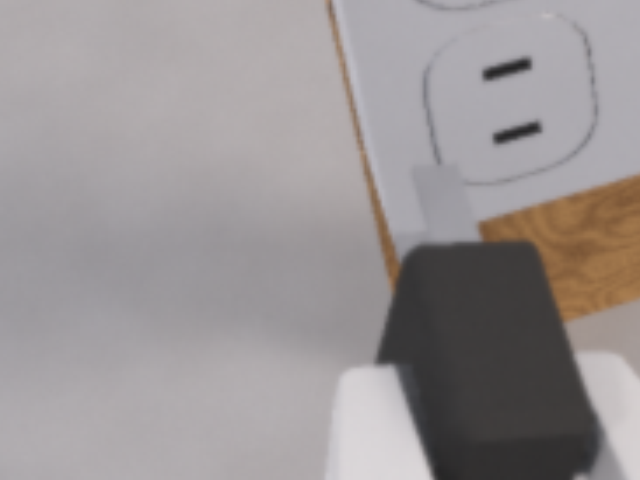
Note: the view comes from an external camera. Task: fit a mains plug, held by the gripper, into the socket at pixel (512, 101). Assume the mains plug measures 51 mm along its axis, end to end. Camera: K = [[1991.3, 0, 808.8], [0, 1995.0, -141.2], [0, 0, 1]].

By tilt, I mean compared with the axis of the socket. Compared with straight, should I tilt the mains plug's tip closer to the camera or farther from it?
Farther from the camera.

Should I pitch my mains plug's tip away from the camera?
Yes.

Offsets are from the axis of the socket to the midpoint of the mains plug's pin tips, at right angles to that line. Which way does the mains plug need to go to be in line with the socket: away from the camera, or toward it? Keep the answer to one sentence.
It needs to go away from the camera.

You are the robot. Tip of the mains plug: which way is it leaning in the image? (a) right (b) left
a

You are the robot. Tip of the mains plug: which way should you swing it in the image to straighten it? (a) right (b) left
b

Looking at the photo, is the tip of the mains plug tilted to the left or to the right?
To the right.

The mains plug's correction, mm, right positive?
16 mm

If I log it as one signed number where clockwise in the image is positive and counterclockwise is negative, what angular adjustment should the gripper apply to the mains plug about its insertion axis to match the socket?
-19°

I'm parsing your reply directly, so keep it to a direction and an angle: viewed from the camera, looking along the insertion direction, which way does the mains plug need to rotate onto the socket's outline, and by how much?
counterclockwise 19°

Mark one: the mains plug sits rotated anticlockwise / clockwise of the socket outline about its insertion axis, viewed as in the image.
clockwise
